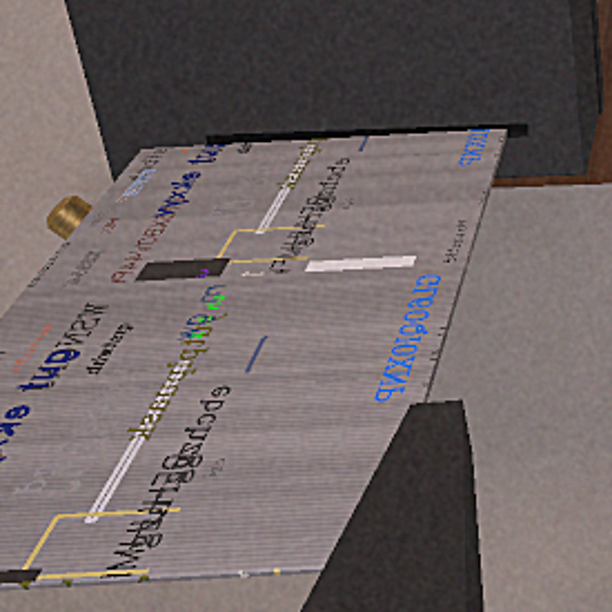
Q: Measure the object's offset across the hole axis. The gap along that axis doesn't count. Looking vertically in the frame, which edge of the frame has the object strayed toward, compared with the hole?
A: The top edge
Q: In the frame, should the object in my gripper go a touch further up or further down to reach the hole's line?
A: down
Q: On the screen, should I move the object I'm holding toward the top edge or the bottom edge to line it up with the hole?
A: bottom
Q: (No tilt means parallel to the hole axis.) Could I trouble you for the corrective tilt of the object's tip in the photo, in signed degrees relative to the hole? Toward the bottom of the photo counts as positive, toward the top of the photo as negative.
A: +10.9°
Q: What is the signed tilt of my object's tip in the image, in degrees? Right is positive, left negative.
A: 1.7°
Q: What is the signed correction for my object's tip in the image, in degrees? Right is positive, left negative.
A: -1.7°
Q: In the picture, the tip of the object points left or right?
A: right
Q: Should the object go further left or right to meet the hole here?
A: left
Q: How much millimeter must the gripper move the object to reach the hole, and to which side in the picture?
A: 1.9 mm to the left
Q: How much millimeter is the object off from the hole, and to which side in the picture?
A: 1.9 mm to the right
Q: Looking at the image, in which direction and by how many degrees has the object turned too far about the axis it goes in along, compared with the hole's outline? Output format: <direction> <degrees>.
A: counterclockwise 2.1
